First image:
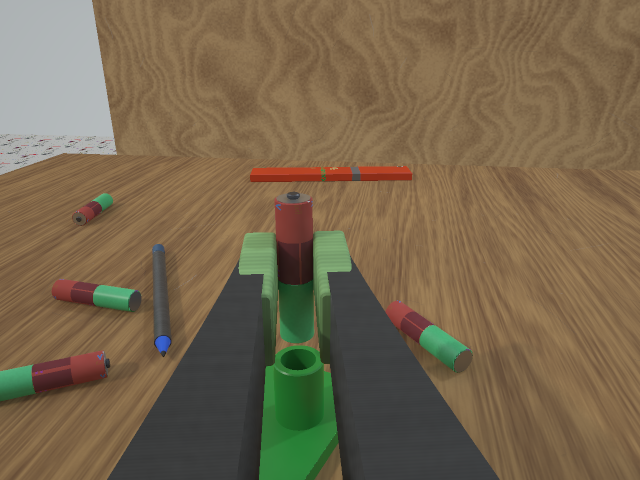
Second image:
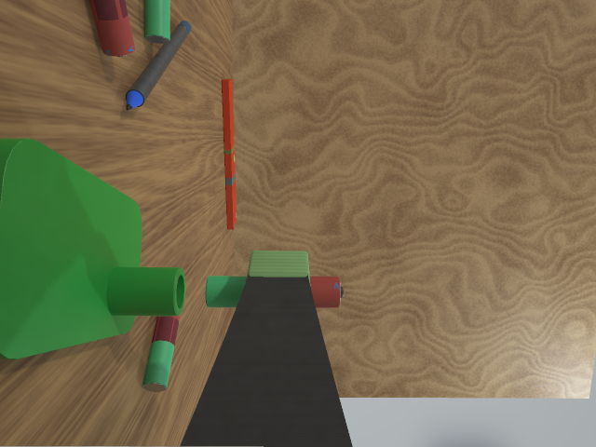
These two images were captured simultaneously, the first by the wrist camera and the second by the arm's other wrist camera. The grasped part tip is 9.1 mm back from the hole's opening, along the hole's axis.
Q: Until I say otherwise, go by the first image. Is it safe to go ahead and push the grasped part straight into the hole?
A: Yes. It's lined up and straight, so slide it straight in.
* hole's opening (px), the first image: [298, 359]
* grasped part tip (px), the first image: [297, 334]
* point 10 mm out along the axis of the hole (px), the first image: [297, 332]
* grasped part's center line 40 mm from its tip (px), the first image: [293, 211]
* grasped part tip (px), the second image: [207, 291]
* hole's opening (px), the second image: [180, 291]
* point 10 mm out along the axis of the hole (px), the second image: [210, 291]
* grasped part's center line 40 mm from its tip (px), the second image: [327, 292]
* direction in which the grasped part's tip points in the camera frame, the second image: [-1.00, -0.01, -0.03]
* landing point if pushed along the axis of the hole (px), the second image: [180, 291]
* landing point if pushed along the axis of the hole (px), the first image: [297, 359]
